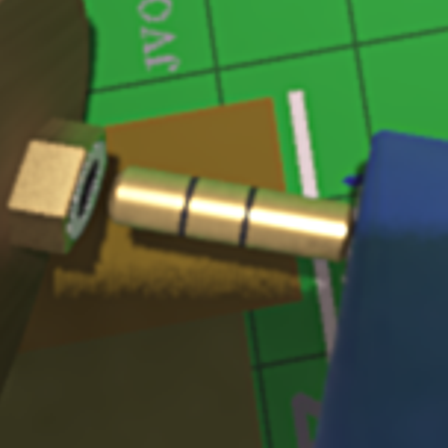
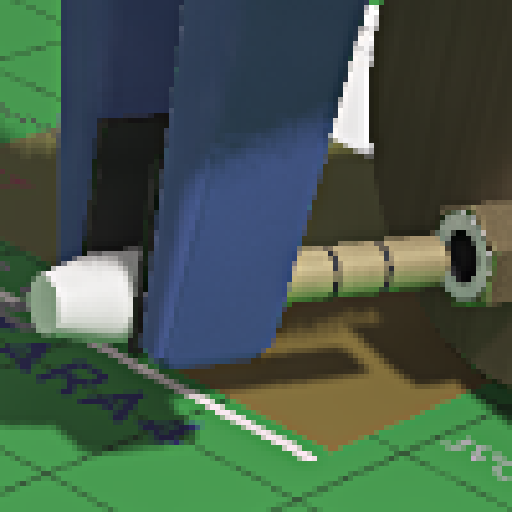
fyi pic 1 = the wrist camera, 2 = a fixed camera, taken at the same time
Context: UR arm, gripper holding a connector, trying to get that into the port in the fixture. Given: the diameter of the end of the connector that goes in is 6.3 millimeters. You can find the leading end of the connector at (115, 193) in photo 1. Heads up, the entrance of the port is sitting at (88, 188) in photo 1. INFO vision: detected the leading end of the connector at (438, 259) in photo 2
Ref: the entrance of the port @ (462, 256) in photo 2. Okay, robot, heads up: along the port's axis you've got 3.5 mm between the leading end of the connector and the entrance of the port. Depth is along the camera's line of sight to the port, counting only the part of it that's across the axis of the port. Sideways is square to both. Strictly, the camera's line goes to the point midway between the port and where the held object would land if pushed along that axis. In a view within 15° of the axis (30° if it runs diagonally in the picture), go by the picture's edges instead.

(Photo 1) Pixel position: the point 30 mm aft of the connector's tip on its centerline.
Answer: (351, 233)

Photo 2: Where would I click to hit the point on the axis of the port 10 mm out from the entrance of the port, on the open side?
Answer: (394, 264)

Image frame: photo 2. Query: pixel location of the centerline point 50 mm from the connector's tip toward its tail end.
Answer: (86, 300)

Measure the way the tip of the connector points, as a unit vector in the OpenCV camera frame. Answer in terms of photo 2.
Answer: [0.85, -0.08, 0.51]

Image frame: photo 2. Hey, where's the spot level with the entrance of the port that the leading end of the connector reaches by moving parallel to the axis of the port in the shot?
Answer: (462, 256)

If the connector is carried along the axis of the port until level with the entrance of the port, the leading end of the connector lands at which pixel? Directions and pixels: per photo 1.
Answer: (88, 188)

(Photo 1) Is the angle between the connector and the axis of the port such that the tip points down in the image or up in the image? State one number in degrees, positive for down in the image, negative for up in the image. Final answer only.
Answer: 0
